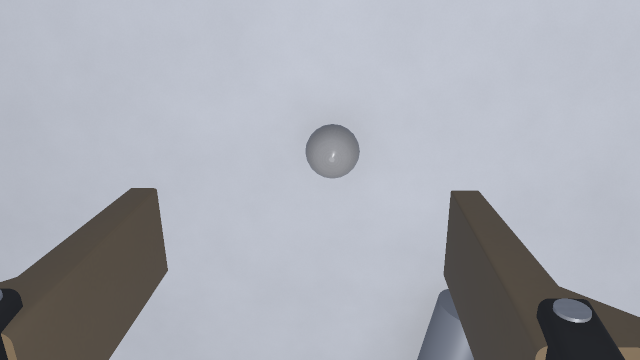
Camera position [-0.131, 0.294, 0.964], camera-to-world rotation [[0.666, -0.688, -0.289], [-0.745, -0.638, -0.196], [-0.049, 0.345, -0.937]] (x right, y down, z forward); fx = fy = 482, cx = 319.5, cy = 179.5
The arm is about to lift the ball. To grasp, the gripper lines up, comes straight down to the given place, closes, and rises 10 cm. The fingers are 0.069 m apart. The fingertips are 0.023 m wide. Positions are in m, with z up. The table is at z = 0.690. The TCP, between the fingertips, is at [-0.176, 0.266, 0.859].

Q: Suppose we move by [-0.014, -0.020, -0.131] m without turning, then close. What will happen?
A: The fingers miss it, and close on air.
